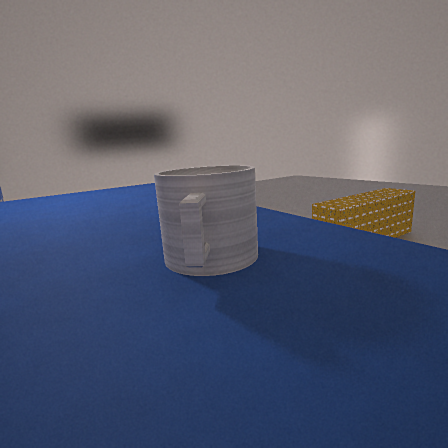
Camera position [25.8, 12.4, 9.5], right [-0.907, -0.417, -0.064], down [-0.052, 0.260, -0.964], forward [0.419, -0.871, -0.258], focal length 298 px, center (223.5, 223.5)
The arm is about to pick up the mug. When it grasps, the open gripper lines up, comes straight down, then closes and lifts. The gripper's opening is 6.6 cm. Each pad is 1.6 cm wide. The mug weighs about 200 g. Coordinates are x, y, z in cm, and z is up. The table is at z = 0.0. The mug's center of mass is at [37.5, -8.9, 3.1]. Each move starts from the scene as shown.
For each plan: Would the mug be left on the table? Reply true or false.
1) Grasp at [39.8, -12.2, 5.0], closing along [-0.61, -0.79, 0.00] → true
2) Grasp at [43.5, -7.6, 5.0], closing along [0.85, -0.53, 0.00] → true
